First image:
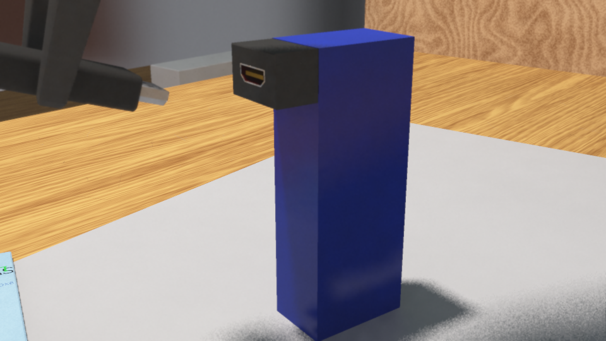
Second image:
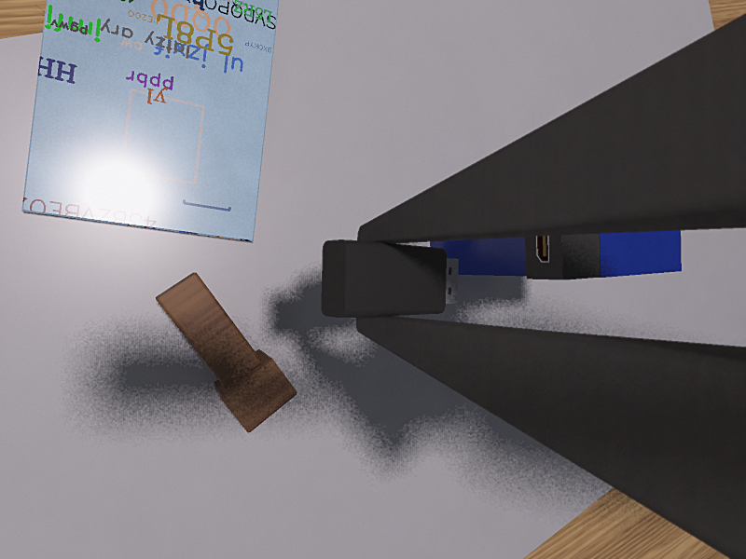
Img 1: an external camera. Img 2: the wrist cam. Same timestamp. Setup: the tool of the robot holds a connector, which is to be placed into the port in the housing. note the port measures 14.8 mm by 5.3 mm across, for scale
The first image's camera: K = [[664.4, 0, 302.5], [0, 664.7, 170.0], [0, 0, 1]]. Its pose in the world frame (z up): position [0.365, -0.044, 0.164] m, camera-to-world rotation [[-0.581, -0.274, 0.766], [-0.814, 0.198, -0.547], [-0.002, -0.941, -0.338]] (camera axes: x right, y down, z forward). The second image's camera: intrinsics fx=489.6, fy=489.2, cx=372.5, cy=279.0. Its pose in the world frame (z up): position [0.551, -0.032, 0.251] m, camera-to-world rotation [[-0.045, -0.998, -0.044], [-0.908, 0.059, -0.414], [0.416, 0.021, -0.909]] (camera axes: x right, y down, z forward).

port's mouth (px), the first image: x=252, y=75
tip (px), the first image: x=159, y=95
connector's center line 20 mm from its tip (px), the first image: x=90, y=81
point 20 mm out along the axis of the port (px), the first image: x=198, y=83
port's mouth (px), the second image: x=542, y=240
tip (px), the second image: x=452, y=281
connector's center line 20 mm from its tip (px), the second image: x=409, y=280
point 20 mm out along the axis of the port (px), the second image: x=496, y=241
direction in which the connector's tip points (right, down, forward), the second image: [0.74, 0.02, 0.67]
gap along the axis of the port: 38.6 mm
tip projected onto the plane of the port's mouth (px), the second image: x=545, y=274
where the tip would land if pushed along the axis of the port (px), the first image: x=271, y=78
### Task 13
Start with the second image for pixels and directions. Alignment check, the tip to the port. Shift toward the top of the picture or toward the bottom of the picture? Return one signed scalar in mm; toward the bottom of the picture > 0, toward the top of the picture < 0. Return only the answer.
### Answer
-12.0
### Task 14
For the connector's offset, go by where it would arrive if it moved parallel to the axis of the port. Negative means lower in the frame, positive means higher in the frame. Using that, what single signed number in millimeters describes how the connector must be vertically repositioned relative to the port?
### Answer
+12.0 mm
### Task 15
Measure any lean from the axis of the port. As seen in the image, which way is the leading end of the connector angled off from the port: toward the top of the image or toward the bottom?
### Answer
bottom
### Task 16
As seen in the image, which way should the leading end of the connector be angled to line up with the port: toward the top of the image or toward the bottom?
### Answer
top
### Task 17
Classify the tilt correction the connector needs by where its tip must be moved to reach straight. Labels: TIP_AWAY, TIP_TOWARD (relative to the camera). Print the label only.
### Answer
TIP_TOWARD
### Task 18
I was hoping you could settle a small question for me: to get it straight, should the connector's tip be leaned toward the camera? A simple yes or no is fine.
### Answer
Yes
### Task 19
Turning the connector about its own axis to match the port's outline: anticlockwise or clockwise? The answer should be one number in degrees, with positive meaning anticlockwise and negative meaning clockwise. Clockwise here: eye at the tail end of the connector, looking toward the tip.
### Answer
0
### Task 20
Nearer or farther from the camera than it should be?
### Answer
nearer
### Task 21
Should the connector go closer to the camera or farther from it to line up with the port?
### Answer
Farther
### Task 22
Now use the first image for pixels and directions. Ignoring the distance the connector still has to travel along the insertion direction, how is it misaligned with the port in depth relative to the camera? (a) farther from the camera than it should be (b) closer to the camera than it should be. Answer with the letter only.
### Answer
b
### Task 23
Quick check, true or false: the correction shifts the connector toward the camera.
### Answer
False
